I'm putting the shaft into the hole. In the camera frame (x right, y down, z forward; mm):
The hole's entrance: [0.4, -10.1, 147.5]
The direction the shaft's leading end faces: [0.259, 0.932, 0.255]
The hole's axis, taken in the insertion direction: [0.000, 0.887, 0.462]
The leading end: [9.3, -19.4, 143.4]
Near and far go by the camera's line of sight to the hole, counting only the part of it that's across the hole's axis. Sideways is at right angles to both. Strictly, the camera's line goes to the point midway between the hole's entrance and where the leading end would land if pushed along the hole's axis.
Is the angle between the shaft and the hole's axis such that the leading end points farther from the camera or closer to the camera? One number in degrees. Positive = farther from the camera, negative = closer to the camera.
-12
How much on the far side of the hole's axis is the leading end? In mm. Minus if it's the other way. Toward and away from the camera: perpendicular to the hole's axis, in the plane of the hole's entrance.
1.0
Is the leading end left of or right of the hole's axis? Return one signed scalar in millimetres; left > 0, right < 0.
-8.9
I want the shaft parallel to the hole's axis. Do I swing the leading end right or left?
Left
